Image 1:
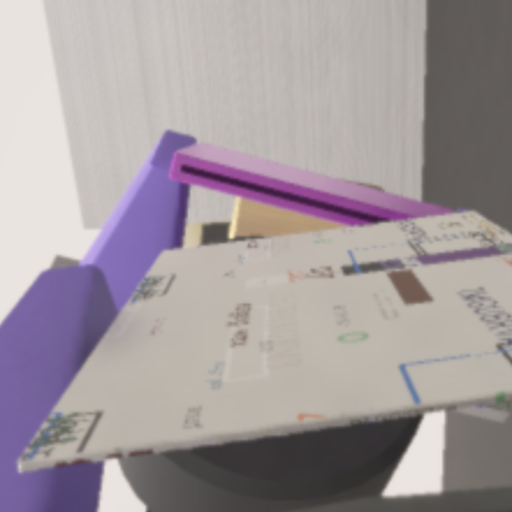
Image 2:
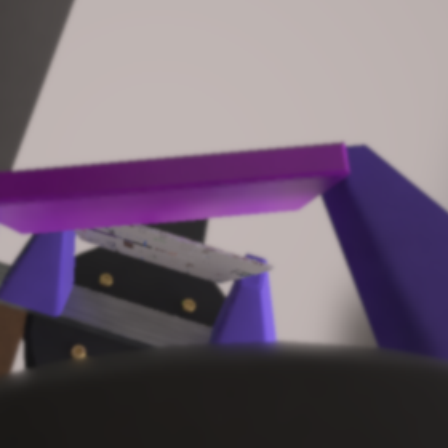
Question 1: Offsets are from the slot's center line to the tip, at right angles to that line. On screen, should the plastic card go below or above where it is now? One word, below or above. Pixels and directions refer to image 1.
above
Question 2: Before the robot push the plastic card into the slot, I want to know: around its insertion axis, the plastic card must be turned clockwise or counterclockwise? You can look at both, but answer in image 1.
Clockwise
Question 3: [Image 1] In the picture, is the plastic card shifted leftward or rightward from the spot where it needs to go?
It's shifted leftward.
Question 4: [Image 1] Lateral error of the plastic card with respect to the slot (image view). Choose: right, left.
Left
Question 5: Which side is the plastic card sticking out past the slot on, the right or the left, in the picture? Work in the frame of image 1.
left
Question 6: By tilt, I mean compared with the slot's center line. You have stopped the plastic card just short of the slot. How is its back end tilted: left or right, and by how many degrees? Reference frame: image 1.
Right, 3.1°
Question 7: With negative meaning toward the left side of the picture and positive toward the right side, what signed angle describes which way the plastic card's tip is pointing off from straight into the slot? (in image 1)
-3.1°
